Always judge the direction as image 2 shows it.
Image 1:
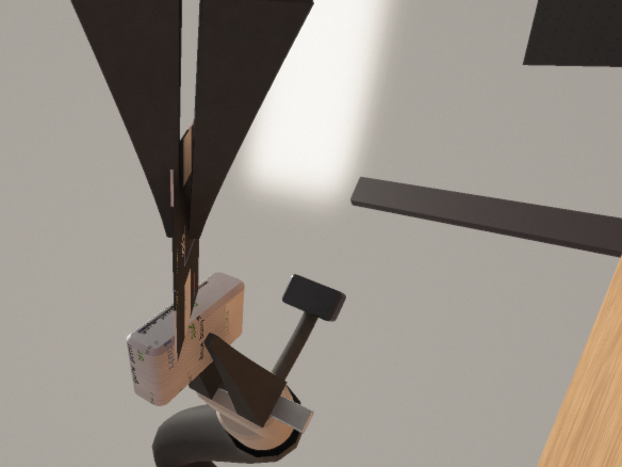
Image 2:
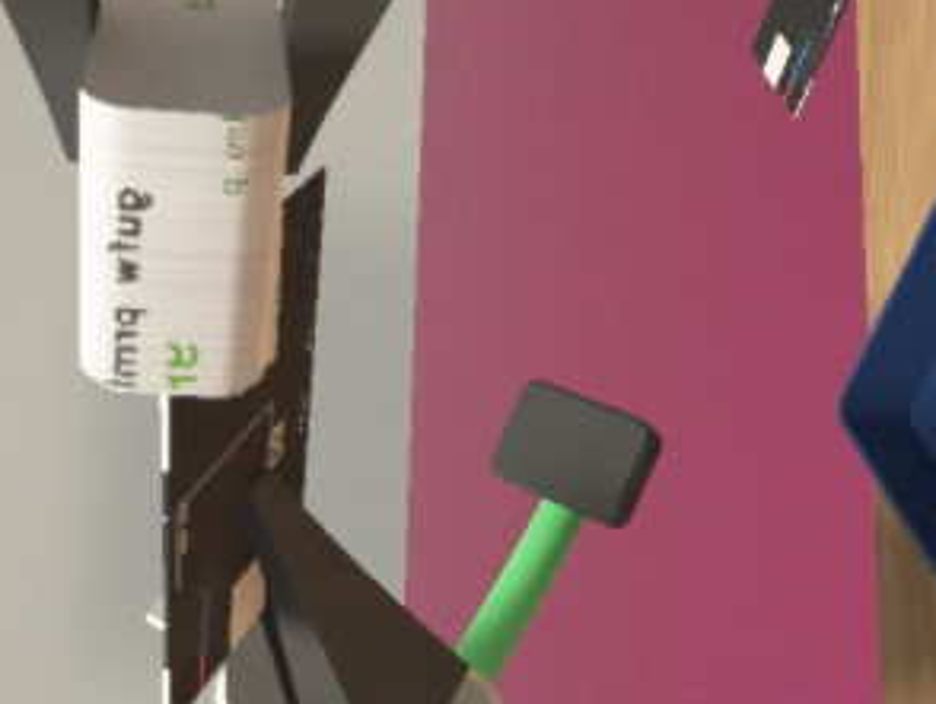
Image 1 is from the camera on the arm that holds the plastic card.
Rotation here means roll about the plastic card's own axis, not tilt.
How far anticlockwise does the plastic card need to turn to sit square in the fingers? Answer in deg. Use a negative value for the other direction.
-10
